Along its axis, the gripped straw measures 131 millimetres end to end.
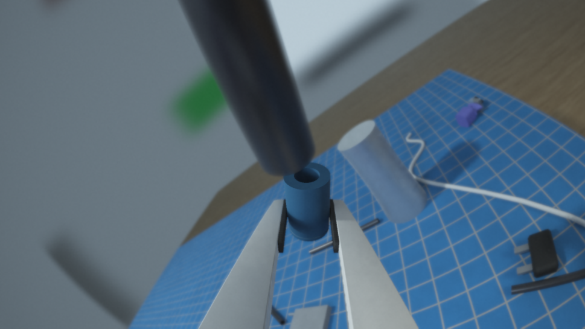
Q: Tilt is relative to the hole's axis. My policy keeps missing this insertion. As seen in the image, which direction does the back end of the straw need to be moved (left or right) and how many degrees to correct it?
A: Right, 12.2 degrees
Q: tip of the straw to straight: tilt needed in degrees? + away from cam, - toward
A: -14.3°
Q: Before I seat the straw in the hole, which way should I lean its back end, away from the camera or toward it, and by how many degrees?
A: Away from the camera, by 14.3 degrees.
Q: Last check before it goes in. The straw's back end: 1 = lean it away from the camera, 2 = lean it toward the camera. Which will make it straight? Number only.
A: 1
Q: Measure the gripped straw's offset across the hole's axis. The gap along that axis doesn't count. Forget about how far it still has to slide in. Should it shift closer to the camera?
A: No
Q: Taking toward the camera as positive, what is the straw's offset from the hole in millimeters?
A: 58.4 mm
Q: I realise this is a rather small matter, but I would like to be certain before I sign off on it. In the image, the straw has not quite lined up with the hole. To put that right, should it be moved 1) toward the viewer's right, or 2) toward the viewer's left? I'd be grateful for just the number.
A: 1
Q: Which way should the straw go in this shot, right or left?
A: It should go right.
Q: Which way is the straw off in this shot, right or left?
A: It's off to the left.
